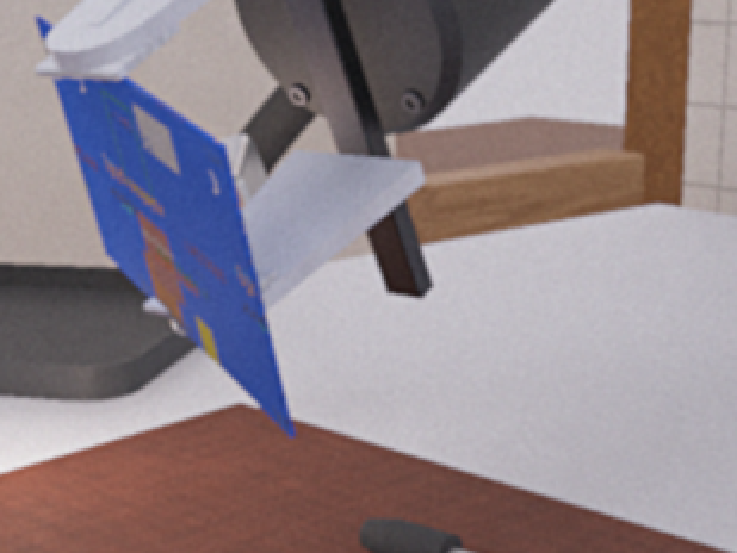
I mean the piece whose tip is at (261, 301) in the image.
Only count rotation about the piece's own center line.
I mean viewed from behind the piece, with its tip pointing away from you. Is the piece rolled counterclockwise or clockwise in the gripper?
counterclockwise
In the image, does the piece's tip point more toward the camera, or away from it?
toward
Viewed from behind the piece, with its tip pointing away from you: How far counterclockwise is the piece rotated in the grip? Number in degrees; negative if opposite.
7.3
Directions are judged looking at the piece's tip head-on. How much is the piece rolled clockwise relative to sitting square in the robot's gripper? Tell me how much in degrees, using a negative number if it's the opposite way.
7.3
